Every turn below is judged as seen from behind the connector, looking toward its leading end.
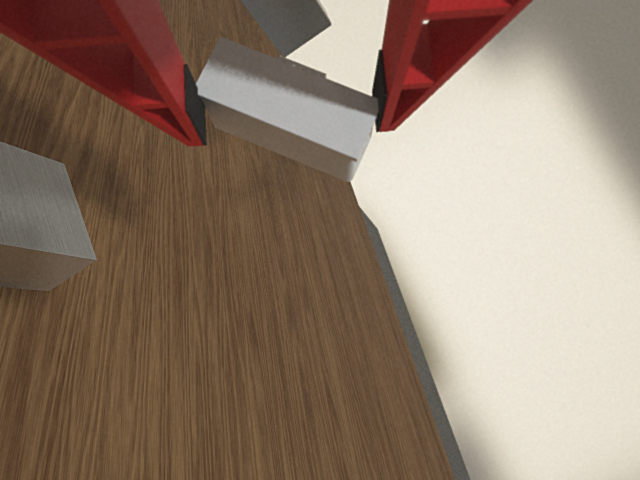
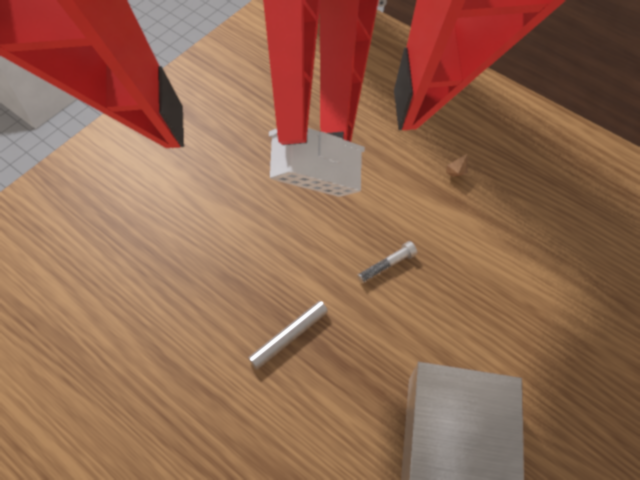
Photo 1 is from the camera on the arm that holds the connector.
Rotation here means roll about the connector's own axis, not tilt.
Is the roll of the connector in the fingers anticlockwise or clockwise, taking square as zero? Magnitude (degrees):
28.0° clockwise
